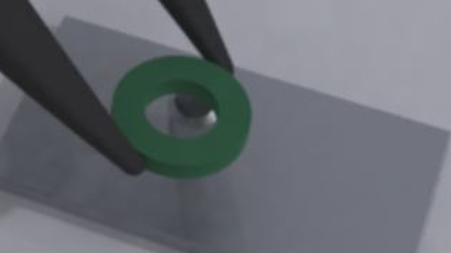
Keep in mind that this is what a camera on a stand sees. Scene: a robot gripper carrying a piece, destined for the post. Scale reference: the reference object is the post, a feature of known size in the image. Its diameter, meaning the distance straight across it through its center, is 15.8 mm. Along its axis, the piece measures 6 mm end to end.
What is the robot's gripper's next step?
Tilt the piece's rear end 5° left and 7° towards the camera, pivoting on its bottom. Move the piece 4.3 mm right and 14.4 mm away from the camera. Then push it straight on.
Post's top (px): (194, 100)
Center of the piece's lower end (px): (179, 122)
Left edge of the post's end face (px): (174, 100)
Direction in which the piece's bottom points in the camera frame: [-0.07, 0.75, 0.66]
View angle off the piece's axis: 39°
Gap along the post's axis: 11.5 mm
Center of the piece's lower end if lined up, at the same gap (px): (194, 78)
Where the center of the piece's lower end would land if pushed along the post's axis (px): (180, 144)
